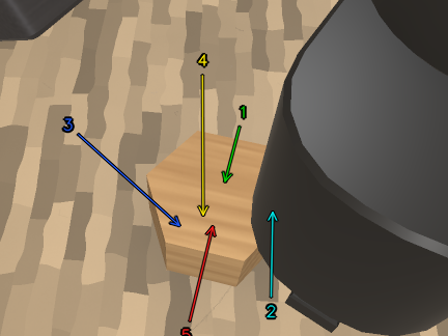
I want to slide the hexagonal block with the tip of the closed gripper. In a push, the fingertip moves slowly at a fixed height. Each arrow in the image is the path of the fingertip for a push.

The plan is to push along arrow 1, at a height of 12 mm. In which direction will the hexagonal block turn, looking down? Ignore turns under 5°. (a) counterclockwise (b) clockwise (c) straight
c
